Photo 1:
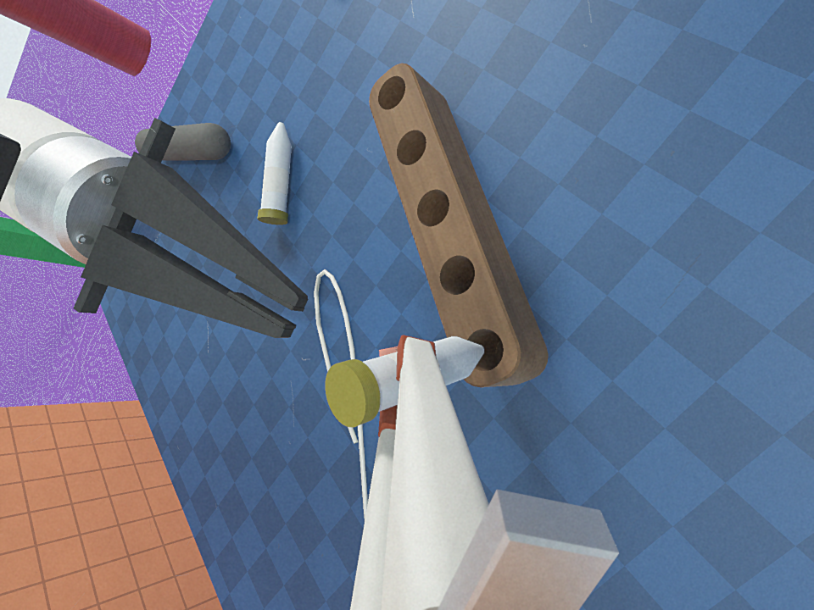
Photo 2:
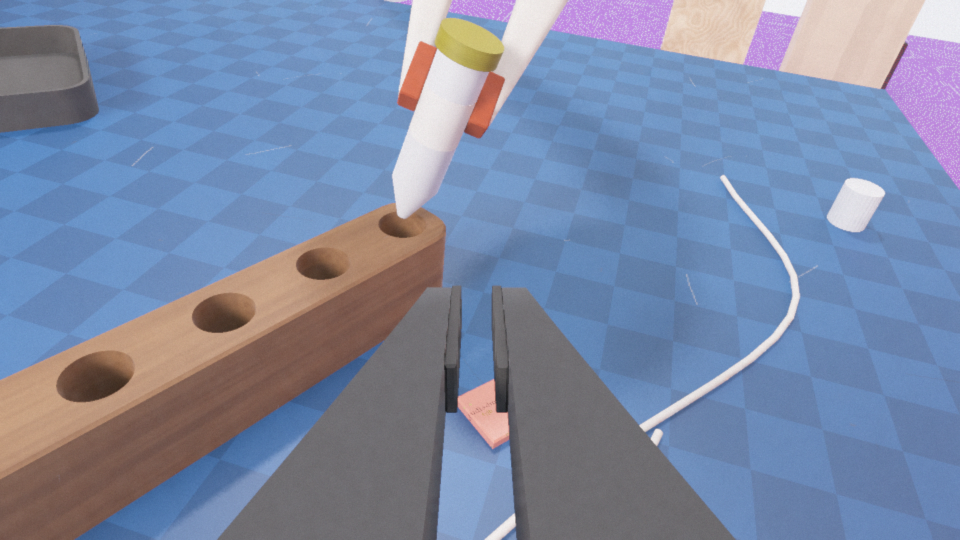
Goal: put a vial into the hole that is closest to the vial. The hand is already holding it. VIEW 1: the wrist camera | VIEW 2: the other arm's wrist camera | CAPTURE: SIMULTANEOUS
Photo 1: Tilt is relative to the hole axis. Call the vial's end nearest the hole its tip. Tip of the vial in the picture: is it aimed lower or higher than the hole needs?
higher
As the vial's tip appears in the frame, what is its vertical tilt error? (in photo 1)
Tip tilted up
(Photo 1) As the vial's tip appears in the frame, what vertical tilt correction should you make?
Tip tilted down
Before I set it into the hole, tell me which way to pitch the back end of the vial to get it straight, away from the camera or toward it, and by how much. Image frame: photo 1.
Toward the camera by 10°
